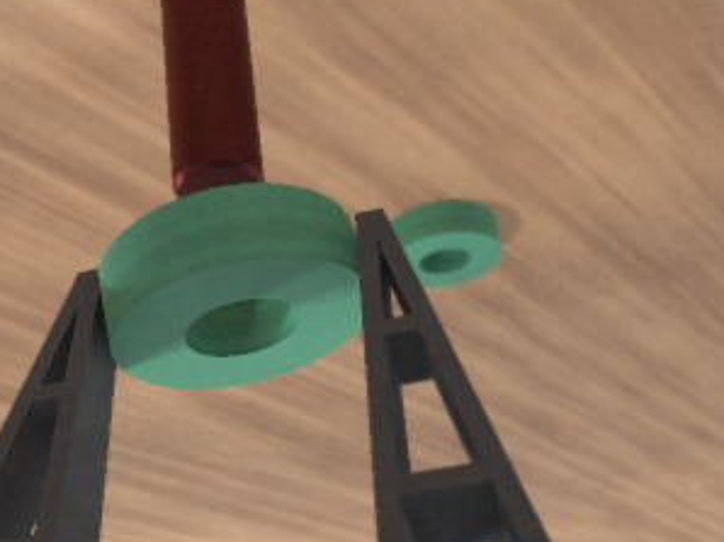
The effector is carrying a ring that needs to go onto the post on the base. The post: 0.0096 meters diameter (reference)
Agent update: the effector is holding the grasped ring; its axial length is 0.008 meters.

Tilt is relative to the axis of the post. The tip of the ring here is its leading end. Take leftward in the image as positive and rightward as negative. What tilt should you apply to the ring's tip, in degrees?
-6.7°
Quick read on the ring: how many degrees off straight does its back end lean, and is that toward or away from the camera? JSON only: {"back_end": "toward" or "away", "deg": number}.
{"back_end": "toward", "deg": 1.7}
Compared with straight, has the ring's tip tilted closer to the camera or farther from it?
Farther from the camera.
